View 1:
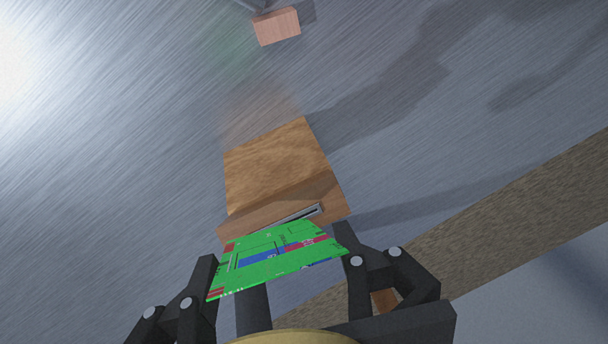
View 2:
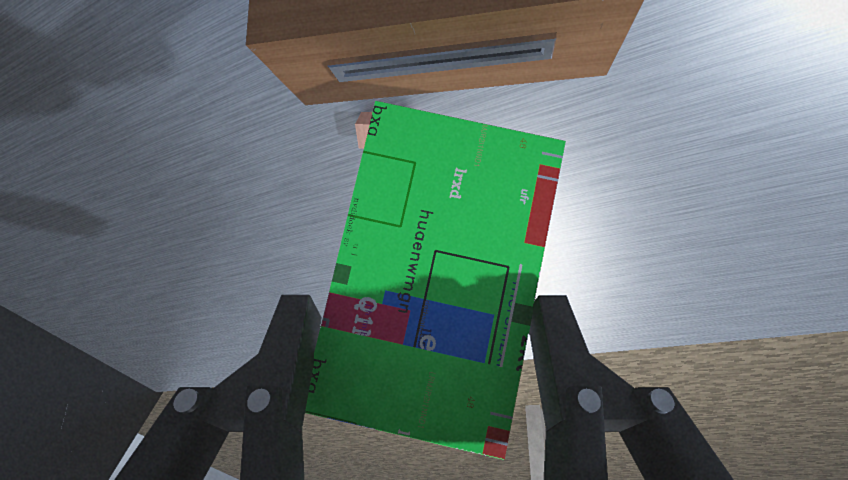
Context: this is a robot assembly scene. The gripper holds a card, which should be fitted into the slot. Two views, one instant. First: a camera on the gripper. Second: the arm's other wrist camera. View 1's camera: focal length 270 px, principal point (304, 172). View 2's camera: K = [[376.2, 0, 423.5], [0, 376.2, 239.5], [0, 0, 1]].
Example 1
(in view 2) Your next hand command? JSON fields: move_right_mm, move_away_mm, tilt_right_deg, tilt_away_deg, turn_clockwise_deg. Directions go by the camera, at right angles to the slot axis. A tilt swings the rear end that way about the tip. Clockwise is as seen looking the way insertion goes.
{"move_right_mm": -8.7, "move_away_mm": -4.5, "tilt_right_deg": 13, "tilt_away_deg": -2, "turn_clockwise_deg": -11}

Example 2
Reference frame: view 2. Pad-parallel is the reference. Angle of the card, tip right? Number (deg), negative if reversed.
12.5
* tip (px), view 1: (267, 229)
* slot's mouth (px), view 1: (283, 225)
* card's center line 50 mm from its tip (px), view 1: (273, 249)
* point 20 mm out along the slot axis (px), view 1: (281, 233)
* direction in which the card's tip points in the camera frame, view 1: [-0.19, 0.02, 0.98]
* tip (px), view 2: (469, 120)
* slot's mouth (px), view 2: (437, 63)
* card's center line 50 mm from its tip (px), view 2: (431, 297)
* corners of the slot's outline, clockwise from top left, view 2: (344, 72), (539, 49), (538, 54), (346, 75)
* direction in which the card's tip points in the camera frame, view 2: [0.22, -0.97, 0.09]
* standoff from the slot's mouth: 14.9 mm
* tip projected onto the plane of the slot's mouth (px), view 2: (469, 71)
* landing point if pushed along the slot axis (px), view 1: (270, 223)
